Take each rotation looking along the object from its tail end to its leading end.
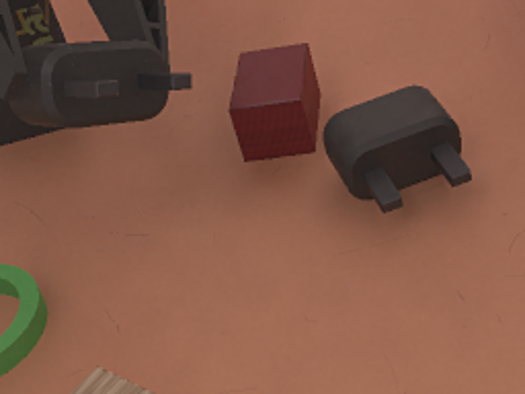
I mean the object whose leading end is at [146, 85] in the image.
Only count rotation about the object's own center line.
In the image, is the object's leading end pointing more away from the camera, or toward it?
toward
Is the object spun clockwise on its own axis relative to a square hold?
yes
